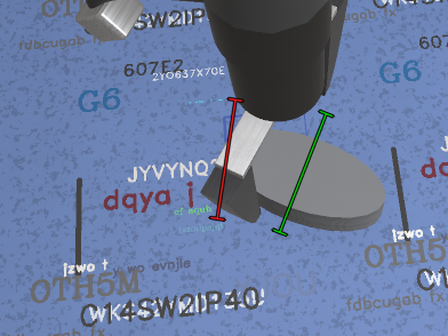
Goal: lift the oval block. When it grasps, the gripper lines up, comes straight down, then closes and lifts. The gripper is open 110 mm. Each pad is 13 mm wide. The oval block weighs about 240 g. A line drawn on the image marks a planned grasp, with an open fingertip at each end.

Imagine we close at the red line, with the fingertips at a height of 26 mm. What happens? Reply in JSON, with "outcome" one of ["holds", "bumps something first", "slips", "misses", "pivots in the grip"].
{"outcome": "slips"}
